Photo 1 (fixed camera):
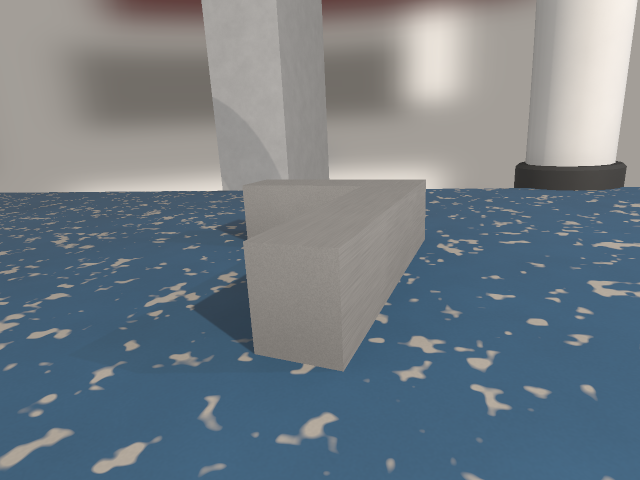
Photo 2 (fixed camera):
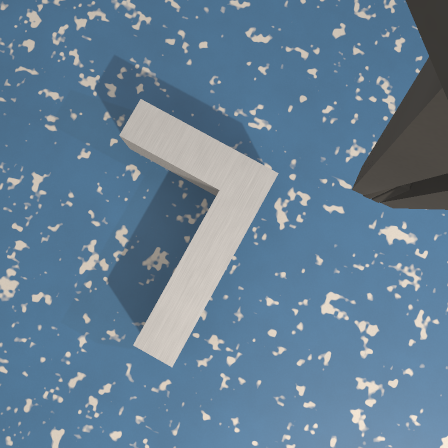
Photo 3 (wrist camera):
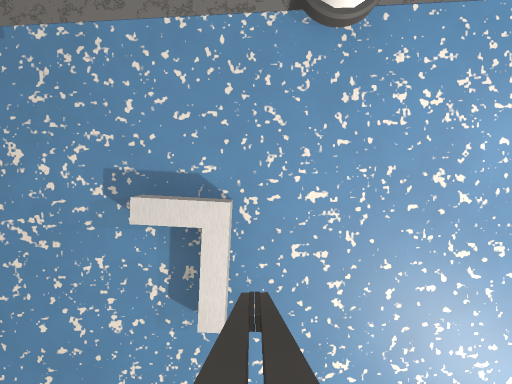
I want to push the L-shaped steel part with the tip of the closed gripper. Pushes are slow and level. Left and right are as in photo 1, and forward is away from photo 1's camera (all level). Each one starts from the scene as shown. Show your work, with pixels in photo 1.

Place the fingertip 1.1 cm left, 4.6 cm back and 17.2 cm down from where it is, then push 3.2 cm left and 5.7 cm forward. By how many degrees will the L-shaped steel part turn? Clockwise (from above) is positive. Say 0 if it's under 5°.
Center of mass: [342, 227]
Path: [486, 258] to [372, 226]
Looking along the push, its line passes 1.7 cm right of the center of mass.
Pushing on the right turns it counterclockwise.
Answer: -8

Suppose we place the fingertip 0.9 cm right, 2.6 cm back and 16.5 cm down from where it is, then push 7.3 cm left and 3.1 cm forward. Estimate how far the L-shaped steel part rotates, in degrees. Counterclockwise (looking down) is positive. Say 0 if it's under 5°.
Center of mass: [342, 227]
Path: [518, 223] to [327, 216]
The line of the push goes through the center of mass.
That leaves almost no lever to turn it.
Answer: 0

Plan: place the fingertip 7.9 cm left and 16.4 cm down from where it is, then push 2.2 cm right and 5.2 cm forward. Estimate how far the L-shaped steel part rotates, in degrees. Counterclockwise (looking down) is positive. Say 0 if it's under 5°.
Center of mass: [342, 227]
Path: [295, 218] to [339, 197]
Looking along the push, its line passes 1.8 cm left of the center of mass.
Pushing on the left turns it clockwise.
Answer: -7

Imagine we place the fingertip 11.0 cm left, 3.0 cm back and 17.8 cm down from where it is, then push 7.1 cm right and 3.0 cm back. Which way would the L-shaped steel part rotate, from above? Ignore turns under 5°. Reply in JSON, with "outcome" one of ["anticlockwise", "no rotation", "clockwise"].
Center of mass: [342, 227]
Path: [213, 273] to [413, 295]
Looking along the push, its line passes 5.0 cm right of the center of mass.
Pushing on the right turns it counterclockwise.
Answer: {"outcome": "anticlockwise"}

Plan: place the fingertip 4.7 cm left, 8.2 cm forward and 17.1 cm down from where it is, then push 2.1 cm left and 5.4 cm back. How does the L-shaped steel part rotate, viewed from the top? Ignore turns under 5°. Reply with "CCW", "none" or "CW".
Center of mass: [342, 227]
Path: [351, 200] to [319, 219]
Looking along the push, its line passes 1.9 cm right of the center of mass.
Pushing on the right turns it counterclockwise.
Answer: CCW

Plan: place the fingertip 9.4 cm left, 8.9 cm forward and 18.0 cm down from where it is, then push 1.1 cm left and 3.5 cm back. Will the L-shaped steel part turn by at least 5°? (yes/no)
Center of mass: [342, 227]
Path: [282, 215] to [258, 228]
Looking along the push, its line passes 6.0 cm right of the center of mass.
Pushing on the right turns it counterclockwise.
Answer: yes

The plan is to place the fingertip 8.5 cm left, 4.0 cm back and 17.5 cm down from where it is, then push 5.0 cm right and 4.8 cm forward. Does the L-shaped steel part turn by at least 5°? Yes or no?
Center of mass: [342, 227]
Path: [273, 272] to [389, 233]
Looking along the push, its line passes 1.2 cm right of the center of mass.
Pushing on the right turns it counterclockwise.
Answer: Yes
